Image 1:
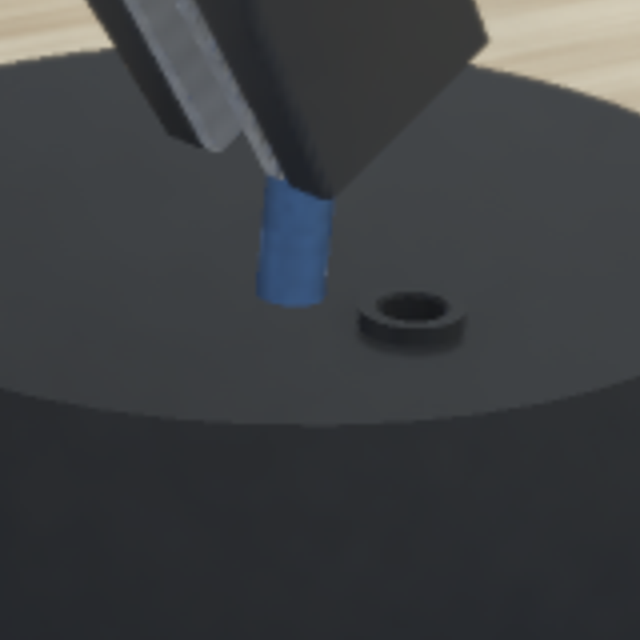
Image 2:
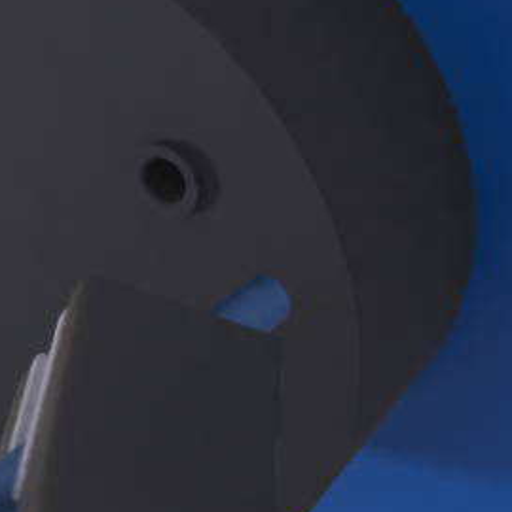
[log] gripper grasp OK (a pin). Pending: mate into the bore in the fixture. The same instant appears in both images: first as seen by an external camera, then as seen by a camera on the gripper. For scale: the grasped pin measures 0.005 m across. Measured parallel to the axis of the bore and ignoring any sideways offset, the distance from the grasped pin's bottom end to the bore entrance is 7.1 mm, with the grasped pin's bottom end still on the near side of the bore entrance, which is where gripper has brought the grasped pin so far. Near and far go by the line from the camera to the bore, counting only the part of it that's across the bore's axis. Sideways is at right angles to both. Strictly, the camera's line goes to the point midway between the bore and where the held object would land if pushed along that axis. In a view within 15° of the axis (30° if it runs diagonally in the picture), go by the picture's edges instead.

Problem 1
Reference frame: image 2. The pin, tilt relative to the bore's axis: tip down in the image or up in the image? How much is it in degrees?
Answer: 4 degrees down

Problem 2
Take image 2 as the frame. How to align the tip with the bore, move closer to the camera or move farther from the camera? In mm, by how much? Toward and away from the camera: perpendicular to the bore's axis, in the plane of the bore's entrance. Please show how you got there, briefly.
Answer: Image 2: tip at (268, 298), bore at (163, 182)
Image 1: tip at (290, 294), bore at (412, 306)
Let g be the gap along the axis, d the offset away from image 2's camera, and s the offset downward in image 2
s ≈ 15.4 mm
In image 2 it looks -1.7 mm out along the axis: 0.71 g + 0.7 d - 0.06 s = -1.7
In image 1 it looks 0.5 mm out along the axis: 0.92 g + 0.34 d - 0.21 s = 0.5
Solving: g = 7.1 mm, d = -8.4 mm
So: 8.4 mm farther

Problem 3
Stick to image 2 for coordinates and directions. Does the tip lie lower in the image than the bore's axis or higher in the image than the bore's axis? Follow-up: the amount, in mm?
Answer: 15.4 mm lower
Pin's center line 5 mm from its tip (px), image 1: (296, 227)
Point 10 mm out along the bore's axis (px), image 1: (420, 185)
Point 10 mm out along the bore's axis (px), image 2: (101, 224)
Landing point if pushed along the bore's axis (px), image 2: (305, 263)
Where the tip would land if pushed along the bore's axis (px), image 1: (285, 384)

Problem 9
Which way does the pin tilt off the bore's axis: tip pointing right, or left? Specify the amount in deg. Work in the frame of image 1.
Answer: 2 degrees left
